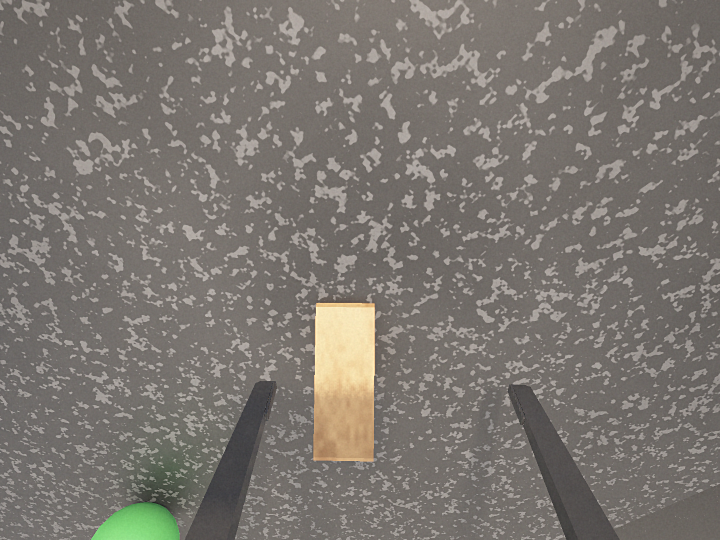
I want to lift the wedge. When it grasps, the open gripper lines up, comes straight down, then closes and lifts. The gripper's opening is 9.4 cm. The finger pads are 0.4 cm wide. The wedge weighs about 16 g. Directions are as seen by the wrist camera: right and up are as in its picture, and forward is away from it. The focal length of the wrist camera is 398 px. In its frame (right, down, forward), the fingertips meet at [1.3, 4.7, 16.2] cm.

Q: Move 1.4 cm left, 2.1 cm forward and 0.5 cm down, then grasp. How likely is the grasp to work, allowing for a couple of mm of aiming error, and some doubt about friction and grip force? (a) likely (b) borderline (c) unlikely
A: a

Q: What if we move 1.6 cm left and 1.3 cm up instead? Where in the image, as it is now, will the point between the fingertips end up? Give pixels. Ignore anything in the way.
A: [353, 354]

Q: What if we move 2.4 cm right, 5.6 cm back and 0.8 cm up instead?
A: [498, 417]

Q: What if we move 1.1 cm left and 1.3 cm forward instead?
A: [363, 377]

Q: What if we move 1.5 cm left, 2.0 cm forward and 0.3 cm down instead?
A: [355, 378]

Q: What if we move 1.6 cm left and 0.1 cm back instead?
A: [352, 386]

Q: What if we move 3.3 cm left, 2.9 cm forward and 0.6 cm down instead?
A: [318, 381]
